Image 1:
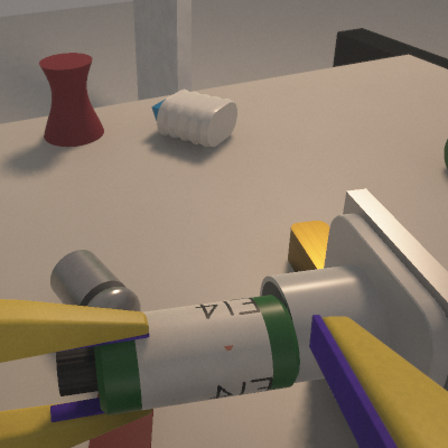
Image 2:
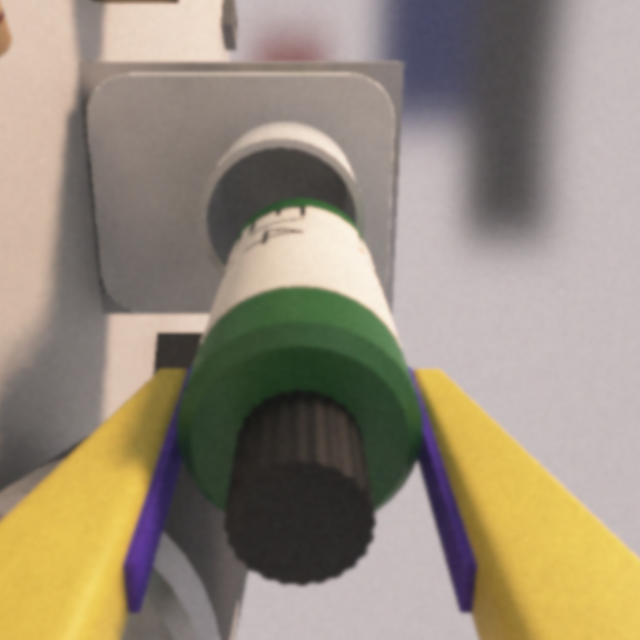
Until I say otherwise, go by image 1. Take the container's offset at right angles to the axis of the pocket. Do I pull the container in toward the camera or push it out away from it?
Push it out away from the camera, 8.8 mm.
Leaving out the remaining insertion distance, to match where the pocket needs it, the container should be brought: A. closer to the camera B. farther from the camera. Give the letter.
B
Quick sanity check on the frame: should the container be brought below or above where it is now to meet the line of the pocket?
Above
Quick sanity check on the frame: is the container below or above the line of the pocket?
Below
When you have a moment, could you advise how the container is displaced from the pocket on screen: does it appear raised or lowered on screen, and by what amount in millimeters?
Lowered, 3.7 mm
